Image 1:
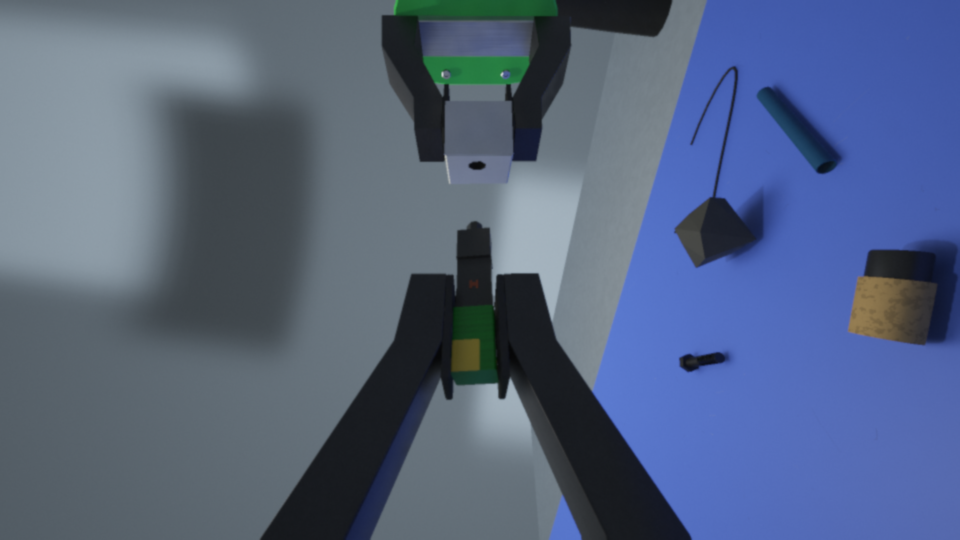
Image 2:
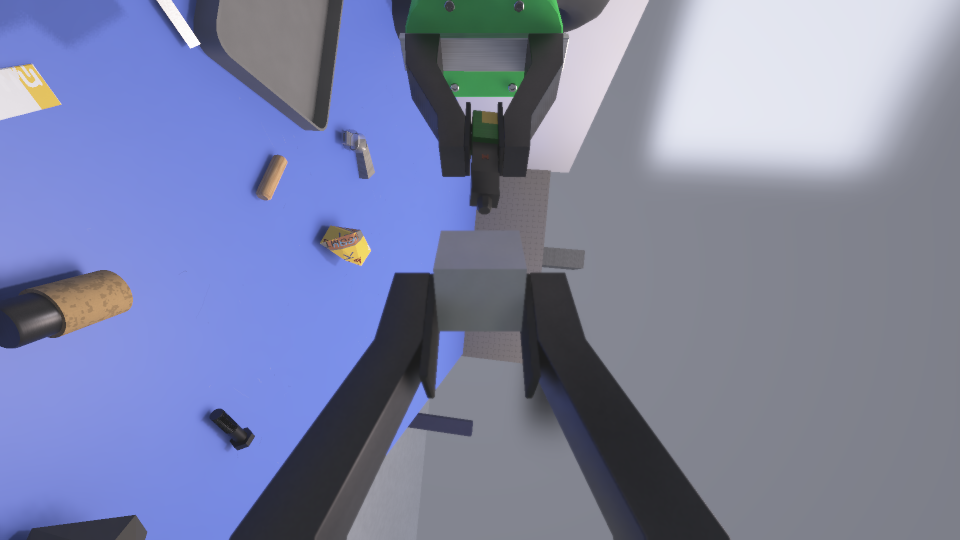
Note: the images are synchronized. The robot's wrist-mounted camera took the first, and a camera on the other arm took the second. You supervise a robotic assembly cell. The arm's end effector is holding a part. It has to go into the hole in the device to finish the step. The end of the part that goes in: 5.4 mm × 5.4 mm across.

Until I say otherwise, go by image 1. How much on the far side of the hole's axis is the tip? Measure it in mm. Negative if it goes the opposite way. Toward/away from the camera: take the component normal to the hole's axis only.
-2.4
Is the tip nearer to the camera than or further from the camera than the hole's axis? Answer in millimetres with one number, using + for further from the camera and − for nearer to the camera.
-2.4
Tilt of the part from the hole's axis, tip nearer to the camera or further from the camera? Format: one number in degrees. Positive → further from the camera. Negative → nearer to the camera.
24
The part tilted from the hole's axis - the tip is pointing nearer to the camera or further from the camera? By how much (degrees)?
24° further
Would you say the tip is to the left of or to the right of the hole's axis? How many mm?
1.1 mm left
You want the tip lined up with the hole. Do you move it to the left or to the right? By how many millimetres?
1.1 mm right
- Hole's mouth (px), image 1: [477, 165]
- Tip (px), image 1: [474, 225]
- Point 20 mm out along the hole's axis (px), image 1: [477, 217]
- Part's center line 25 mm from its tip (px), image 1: [474, 285]
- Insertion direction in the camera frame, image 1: [-0.01, -0.97, 0.23]
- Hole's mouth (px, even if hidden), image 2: [481, 249]
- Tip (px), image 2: [484, 210]
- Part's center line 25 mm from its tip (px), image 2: [484, 163]
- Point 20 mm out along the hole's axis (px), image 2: [481, 221]
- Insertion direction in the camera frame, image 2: [0.00, 0.56, -0.83]
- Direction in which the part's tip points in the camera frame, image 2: [0.00, 0.85, -0.53]
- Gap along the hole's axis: 23.8 mm
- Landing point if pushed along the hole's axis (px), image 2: [485, 242]
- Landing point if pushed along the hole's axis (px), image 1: [474, 162]
